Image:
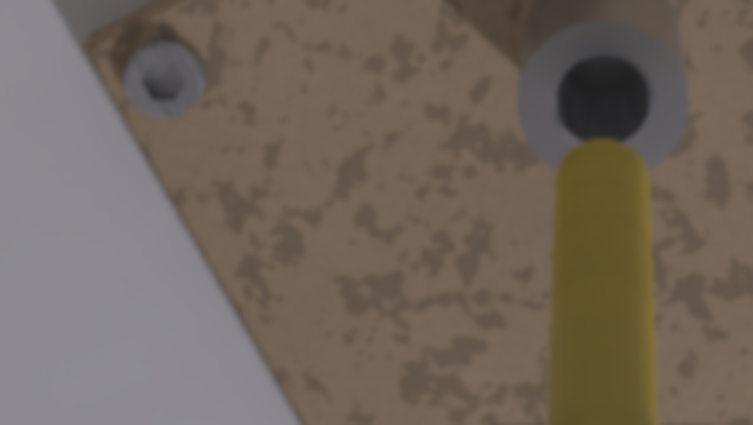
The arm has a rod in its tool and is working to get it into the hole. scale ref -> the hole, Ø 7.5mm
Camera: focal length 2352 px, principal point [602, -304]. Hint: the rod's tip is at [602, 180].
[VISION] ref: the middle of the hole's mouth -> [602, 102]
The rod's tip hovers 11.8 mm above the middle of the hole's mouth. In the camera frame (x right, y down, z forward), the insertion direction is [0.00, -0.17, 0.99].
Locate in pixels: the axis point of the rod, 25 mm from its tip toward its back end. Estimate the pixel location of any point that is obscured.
[602, 383]
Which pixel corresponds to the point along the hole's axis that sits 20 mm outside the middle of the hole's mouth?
[603, 199]
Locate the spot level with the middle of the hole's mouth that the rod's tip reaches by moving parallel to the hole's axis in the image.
[601, 124]
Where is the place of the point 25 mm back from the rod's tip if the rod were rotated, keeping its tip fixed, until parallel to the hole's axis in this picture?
[602, 326]
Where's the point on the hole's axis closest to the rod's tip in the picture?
[603, 156]
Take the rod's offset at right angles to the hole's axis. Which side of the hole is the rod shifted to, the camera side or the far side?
The far side, 2 mm.
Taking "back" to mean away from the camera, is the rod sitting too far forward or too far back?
too far back
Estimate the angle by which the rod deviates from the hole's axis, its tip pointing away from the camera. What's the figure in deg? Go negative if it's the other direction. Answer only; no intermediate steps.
-9
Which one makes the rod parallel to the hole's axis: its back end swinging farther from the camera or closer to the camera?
Closer
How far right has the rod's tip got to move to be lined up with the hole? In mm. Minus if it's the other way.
0
